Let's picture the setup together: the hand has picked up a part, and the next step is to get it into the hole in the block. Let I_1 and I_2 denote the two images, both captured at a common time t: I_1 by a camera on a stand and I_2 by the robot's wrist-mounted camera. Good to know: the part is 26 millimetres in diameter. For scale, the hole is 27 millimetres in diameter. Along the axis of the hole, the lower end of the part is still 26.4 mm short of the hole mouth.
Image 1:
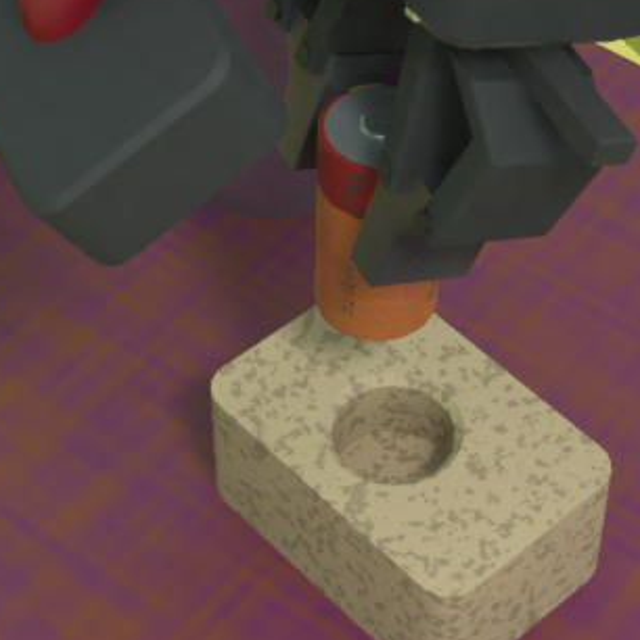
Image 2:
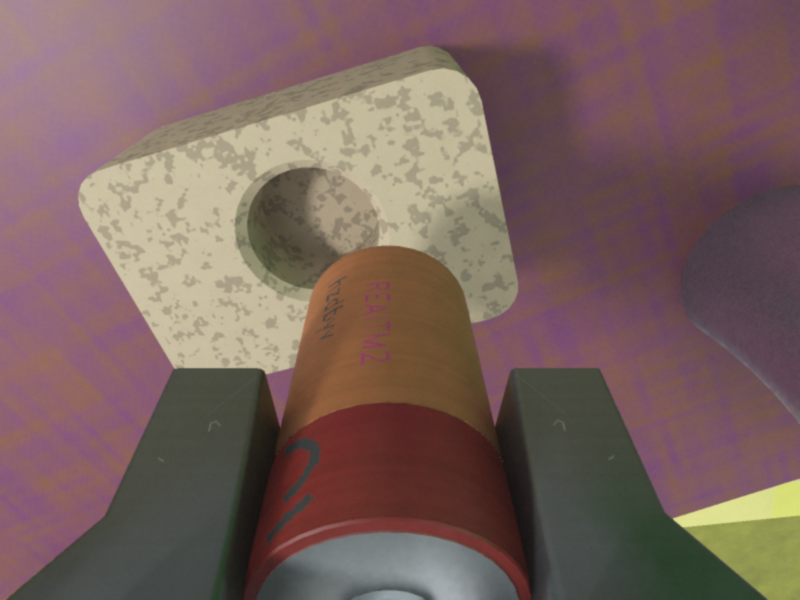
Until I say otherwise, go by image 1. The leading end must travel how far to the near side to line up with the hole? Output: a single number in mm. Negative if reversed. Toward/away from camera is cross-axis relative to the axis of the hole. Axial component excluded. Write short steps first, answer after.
Image 1: leading end at (376, 296), hole at (393, 428)
Image 2: leading end at (388, 316), hole at (312, 235)
Let g be the gap along the axis, d the offset away from image 1's camera, and s the offset to the right in image 1
s ≈ -4.5 mm
In image 1 it looks 27.8 mm out along the axis: 0.62 g + 0.78 d + 0.01 s = 27.8
In image 2 it looks 15.2 mm across the axis (right is positive): 0.98 d - 0.17 s = 15.2
Solving: g = 26.4 mm, d = 14.7 mm
Answer: 14.7

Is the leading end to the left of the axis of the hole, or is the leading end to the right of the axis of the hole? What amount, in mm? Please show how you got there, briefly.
Leading end at (376, 296), hole at (393, 428)
Gap along the axis ≈ 26.4 mm
Pushed straight in, it lands at (374, 375)
Its miss has a component of 20.6 px left
Scale that way ≈ 4.56 px/mm
Offset = 20.6 / 4.56 = 4.5 mm
Answer: left, 4.5 mm
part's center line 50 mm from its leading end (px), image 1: (384, 125)
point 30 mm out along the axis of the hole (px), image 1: (396, 337)
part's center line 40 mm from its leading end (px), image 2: (387, 522)
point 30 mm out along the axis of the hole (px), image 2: (291, 313)
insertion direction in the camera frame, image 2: [-0.02, -0.50, 0.87]
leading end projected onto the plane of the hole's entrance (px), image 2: (387, 248)
